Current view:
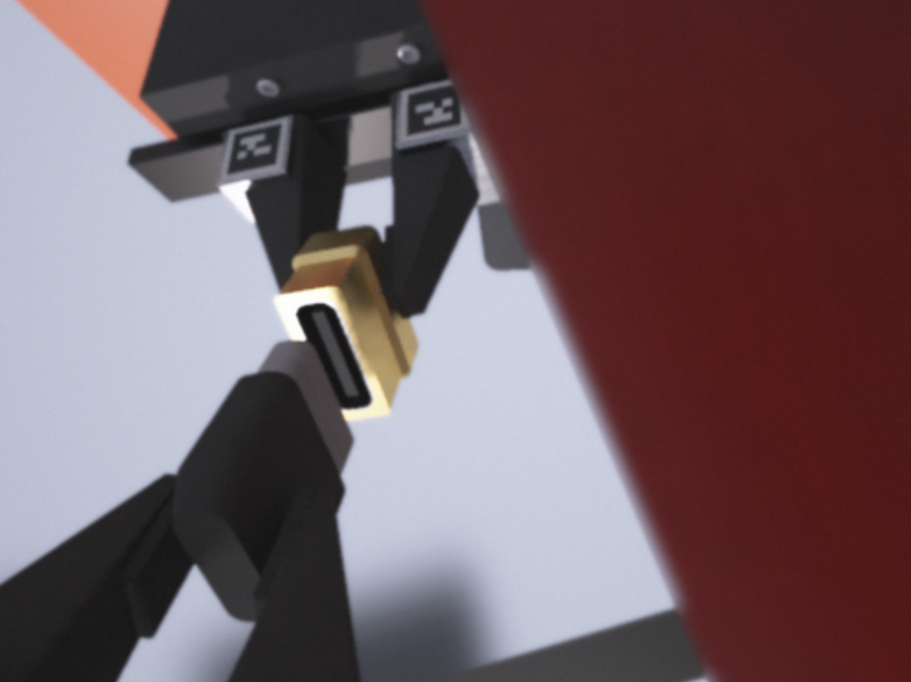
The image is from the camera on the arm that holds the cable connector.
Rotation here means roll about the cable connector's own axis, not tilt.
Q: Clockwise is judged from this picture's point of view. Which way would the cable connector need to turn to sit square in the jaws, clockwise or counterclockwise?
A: clockwise
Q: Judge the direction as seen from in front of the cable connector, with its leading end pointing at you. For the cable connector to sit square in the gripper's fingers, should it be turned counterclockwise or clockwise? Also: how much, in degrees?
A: 18 degrees counterclockwise
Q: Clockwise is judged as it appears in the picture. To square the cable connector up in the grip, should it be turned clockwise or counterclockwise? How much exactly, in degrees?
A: 18 degrees clockwise
